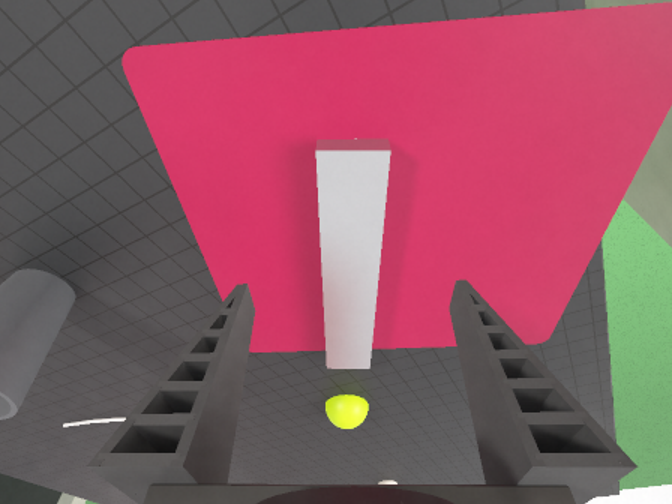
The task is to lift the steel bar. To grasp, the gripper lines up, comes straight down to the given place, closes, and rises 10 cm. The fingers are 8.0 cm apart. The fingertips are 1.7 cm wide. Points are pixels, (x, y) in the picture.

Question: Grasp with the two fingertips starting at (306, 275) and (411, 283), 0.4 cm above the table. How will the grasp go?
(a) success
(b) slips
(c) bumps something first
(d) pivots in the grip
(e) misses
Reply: a
